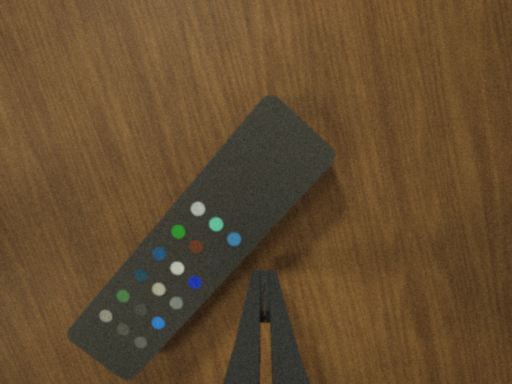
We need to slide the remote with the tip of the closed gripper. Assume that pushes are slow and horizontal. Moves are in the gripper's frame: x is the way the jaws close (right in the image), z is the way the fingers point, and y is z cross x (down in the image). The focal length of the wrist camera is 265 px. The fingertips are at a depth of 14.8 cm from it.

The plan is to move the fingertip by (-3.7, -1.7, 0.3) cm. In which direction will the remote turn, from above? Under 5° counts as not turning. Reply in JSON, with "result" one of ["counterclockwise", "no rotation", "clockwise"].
{"result": "no rotation"}
